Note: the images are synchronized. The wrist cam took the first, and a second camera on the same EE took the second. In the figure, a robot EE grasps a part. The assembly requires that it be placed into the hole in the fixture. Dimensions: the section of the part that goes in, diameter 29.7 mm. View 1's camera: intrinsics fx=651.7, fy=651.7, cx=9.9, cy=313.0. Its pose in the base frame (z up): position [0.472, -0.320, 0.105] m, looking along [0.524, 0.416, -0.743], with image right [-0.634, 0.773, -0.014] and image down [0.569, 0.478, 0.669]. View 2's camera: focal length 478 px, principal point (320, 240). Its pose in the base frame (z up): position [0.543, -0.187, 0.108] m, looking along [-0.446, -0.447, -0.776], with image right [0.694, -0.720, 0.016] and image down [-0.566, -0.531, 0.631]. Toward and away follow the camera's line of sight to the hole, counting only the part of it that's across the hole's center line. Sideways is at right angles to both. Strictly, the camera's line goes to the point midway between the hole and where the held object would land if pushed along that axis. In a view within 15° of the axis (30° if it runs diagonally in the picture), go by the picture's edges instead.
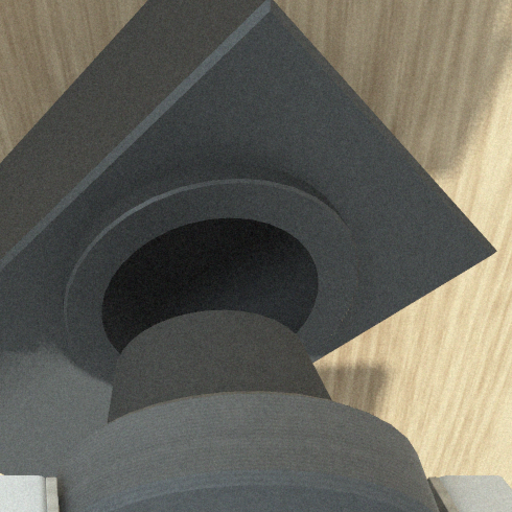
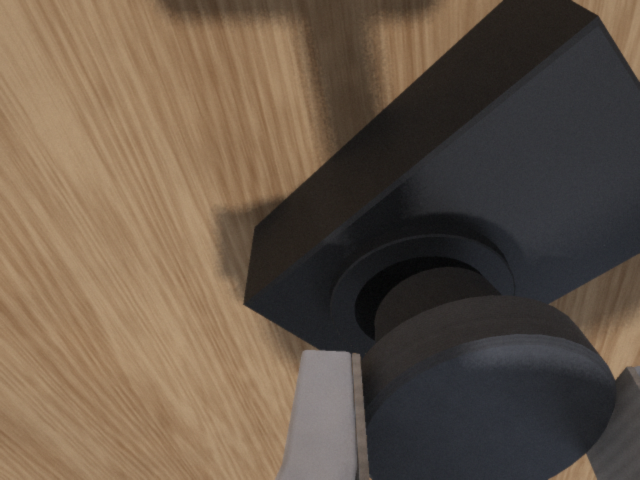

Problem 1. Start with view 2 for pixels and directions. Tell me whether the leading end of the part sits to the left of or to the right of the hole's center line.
Right
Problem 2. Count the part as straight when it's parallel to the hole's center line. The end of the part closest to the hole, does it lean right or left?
It leans left.
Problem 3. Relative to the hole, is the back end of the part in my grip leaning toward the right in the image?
Yes
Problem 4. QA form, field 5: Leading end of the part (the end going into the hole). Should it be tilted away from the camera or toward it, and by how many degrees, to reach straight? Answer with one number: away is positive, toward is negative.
-5°
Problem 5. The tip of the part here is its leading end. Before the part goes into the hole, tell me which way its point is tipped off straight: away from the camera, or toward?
Away
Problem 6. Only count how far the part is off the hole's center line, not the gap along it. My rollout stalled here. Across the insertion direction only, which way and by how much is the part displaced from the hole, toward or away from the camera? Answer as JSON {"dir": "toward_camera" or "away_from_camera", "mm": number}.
{"dir": "toward_camera", "mm": 4.6}
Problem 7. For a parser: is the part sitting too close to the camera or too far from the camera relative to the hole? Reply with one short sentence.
It is too close to the camera.
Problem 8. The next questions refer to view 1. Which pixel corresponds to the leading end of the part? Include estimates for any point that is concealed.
(207, 371)
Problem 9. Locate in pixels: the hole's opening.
(207, 306)
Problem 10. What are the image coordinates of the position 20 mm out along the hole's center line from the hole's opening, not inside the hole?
(242, 416)
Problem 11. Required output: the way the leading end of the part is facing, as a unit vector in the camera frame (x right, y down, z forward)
[0.07, -0.75, 0.66]
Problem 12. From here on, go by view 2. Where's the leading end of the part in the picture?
(436, 317)
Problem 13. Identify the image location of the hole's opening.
(421, 307)
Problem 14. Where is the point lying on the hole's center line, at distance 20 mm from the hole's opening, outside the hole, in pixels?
(440, 384)
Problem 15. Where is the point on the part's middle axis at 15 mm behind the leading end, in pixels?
(460, 374)
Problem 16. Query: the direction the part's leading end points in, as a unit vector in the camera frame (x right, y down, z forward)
[-0.09, -0.54, 0.84]
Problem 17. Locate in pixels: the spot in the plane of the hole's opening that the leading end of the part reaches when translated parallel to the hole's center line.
(429, 290)
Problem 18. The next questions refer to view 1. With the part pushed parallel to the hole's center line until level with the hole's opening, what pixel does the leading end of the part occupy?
(196, 332)
